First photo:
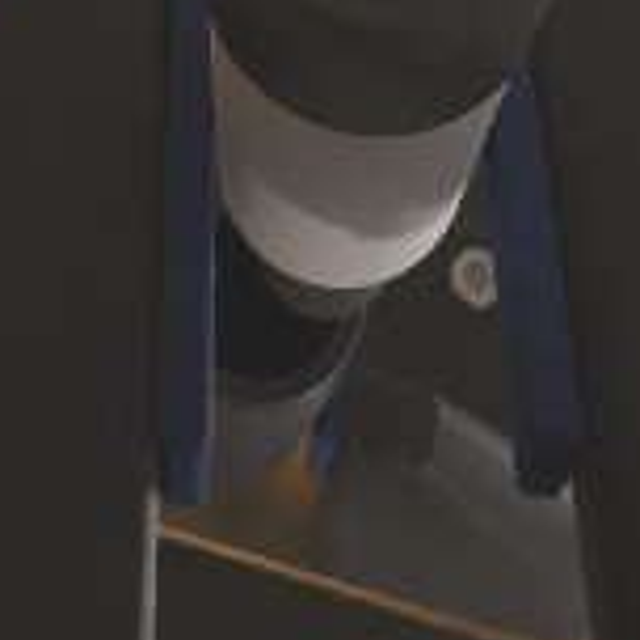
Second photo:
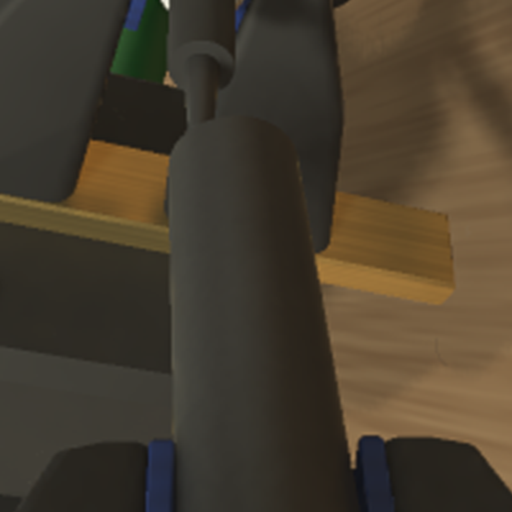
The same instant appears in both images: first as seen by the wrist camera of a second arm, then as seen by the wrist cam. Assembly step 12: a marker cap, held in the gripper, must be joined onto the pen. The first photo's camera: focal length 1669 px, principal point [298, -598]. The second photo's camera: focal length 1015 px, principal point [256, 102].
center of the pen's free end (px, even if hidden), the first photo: [318, 284]
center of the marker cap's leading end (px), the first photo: [263, 287]
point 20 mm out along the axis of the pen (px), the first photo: [305, 359]
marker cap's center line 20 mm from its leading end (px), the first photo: [245, 352]
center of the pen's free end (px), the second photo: [200, 133]
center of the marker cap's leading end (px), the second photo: [233, 164]
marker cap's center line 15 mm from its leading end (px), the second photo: [247, 309]
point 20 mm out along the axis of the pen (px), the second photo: [198, 324]
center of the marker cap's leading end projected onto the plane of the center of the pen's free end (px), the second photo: [232, 133]
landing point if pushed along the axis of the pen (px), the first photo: [264, 270]
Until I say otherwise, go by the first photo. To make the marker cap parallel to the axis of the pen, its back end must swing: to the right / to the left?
right
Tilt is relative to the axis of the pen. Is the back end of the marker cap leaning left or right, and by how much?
Left, 2°
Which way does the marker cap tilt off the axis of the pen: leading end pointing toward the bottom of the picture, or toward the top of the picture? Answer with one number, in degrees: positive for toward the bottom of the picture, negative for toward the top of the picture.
1
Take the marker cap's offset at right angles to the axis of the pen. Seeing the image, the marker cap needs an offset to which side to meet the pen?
The right
